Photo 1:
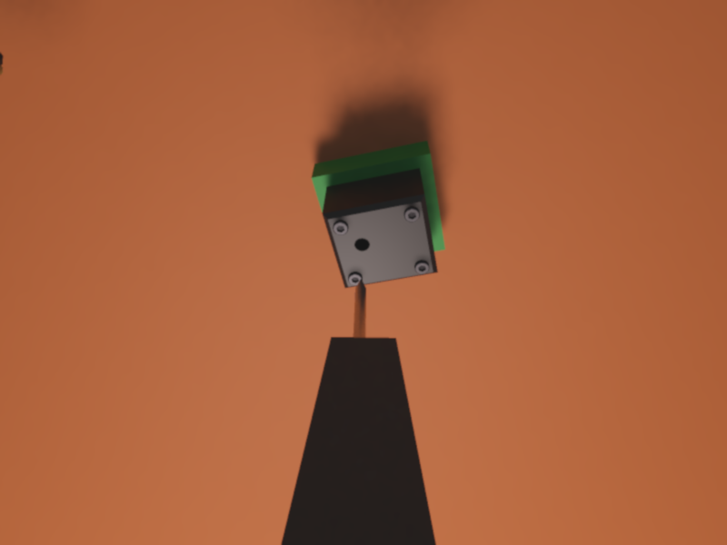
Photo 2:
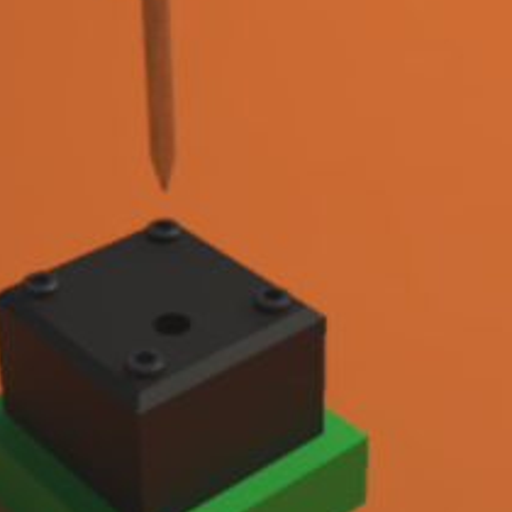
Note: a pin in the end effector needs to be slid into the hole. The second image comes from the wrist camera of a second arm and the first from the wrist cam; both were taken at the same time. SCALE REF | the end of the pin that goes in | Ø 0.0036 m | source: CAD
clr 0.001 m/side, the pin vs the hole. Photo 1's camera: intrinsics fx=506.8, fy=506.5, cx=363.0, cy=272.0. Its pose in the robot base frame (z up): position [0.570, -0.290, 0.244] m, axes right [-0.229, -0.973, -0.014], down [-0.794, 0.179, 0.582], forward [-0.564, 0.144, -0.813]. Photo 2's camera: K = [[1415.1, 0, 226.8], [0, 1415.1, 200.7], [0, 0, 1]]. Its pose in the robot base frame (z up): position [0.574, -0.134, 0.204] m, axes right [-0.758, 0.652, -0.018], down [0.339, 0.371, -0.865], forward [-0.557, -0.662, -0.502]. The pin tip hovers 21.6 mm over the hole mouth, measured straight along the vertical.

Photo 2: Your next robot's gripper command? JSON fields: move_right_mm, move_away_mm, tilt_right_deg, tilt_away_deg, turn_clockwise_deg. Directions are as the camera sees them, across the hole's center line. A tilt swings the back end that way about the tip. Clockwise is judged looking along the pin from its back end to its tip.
{"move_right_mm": 0.1, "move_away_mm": 0.0, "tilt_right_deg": 0, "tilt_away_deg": 0, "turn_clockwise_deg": 0}
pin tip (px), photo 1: (361, 279)
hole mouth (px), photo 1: (362, 244)
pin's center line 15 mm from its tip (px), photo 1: (360, 308)
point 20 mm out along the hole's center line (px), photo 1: (361, 277)
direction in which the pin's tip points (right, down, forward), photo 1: [0.01, -0.58, 0.82]
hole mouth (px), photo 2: (171, 324)
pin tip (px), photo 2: (164, 191)
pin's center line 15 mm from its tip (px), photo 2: (159, 89)
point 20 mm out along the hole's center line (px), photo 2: (166, 201)
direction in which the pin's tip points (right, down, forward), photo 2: [0.02, 0.86, 0.50]
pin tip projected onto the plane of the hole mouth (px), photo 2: (170, 324)
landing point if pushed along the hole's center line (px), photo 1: (362, 244)
